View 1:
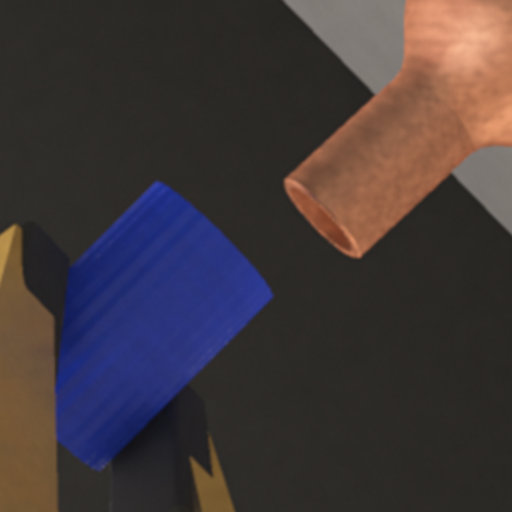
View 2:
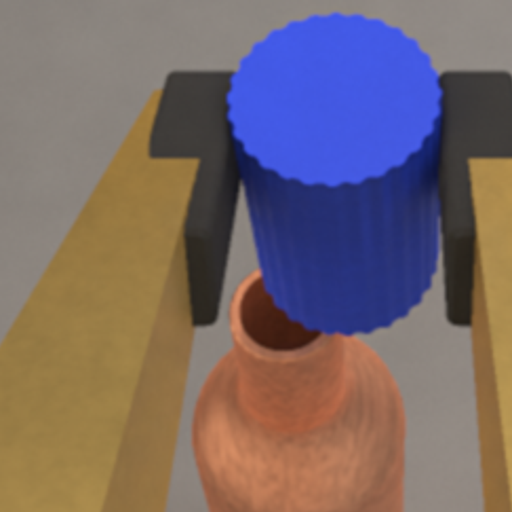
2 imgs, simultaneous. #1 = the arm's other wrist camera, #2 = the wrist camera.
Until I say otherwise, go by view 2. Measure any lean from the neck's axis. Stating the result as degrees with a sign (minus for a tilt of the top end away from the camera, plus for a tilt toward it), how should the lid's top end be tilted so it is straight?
-1.9°
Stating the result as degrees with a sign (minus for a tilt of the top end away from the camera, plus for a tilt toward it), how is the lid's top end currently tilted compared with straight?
+1.9°
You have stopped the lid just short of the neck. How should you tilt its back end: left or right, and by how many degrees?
Right, 1.6°
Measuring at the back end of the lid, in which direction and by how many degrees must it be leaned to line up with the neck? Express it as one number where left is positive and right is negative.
-1.6°
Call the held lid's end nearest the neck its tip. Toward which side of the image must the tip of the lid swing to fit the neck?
Left
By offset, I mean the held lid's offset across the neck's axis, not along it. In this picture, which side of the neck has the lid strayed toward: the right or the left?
It has strayed toward the right.
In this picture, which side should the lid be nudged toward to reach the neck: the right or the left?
It should be nudged toward the left.
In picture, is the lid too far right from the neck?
Yes
